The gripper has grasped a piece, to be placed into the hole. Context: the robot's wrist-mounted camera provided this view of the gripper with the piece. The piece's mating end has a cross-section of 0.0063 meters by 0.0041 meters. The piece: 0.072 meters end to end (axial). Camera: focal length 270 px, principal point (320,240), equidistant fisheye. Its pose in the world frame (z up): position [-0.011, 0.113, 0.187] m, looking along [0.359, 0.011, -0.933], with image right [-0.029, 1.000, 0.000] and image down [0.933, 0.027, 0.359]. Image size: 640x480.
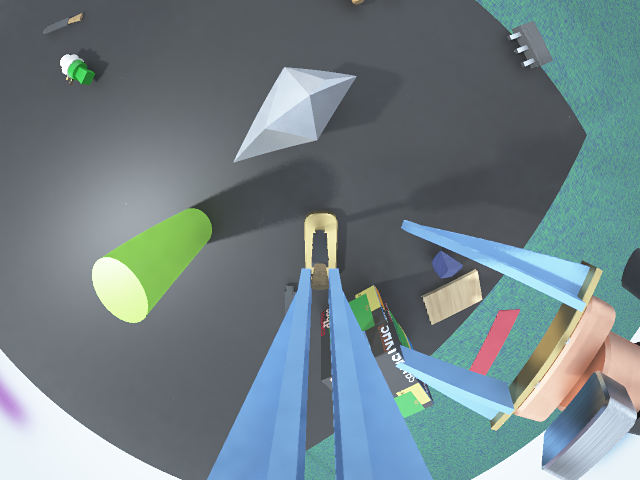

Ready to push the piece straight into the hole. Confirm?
Yes. It's lined up and straight, so push it straight in.

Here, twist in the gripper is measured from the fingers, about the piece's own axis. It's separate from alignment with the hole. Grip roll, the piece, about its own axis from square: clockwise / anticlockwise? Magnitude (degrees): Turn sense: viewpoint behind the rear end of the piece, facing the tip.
Hard to tell from this view: somewhere between 21 deg clockwise and 7 deg anticlockwise. I'd look again from closer, or from another side.

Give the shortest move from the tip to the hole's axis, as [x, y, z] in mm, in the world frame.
[0.1, 0.0, 0.0]

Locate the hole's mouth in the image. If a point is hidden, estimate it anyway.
(319,230)

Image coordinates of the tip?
(319,232)

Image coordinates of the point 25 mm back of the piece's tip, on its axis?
(319,246)

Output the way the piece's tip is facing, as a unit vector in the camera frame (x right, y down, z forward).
[0.00, -0.36, 0.93]

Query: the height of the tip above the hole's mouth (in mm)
4.2

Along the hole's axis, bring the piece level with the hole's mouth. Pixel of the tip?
(319,230)

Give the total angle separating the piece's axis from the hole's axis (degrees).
0

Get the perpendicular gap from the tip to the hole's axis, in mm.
0.1
